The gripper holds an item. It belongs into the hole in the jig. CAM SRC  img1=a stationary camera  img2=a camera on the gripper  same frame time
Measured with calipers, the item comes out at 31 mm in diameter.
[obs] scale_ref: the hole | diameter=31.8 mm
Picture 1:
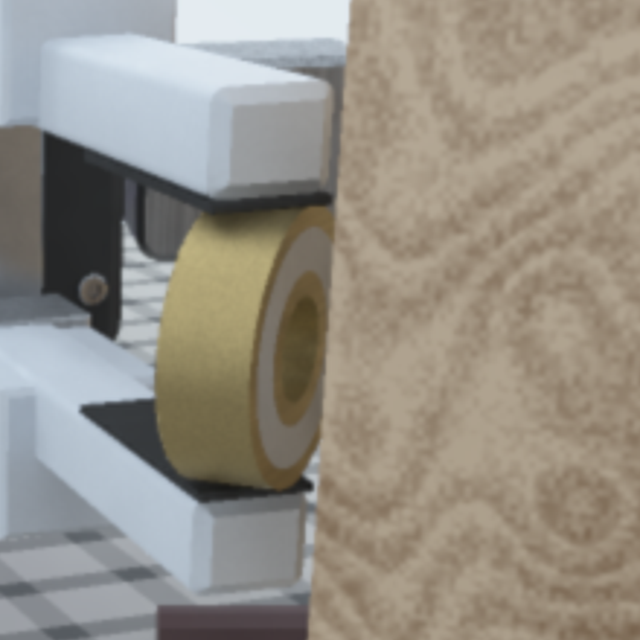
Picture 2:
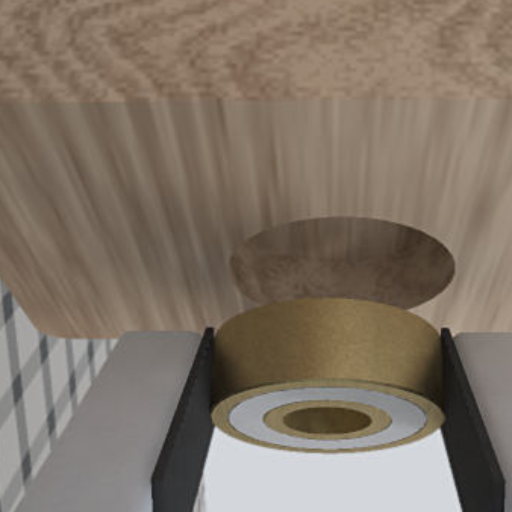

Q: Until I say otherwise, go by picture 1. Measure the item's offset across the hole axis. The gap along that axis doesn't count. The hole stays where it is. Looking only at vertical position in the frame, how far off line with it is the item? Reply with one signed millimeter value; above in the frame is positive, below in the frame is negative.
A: -2.5 mm

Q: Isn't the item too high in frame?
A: No

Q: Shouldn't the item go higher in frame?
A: Yes

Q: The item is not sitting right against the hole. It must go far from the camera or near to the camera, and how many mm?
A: Far from the camera, by 2.0 mm.

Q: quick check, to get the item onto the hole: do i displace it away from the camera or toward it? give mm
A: away from the camera, 2.0 mm
